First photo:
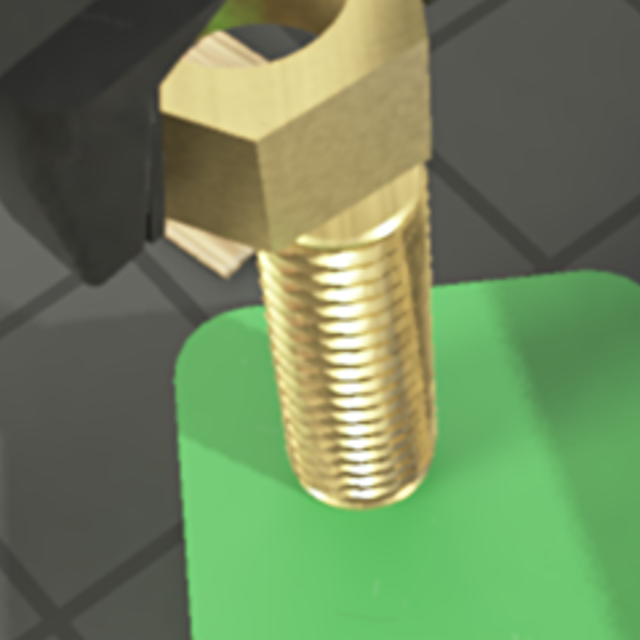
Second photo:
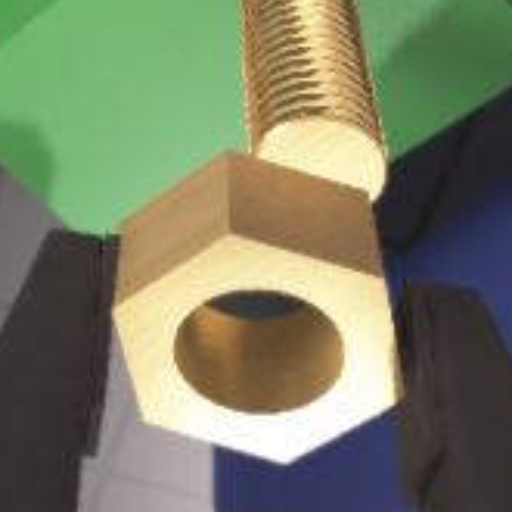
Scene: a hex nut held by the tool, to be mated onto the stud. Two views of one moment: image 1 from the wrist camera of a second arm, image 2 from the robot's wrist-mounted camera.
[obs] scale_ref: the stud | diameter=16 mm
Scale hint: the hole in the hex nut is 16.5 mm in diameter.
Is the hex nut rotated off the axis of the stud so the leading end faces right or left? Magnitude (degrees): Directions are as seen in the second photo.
0°
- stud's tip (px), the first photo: (335, 171)
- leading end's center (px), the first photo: (257, 104)
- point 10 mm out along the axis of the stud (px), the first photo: (327, 94)
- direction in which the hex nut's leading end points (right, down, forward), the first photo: [0.05, 0.45, 0.89]
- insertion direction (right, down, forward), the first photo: [0.05, 0.45, 0.89]
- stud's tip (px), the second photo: (319, 173)
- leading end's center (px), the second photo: (253, 260)
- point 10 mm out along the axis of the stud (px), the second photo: (326, 228)
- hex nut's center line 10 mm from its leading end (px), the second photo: (257, 327)
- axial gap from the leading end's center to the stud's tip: 16.3 mm
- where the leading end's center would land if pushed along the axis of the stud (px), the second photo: (248, 166)
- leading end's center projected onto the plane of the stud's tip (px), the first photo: (275, 231)
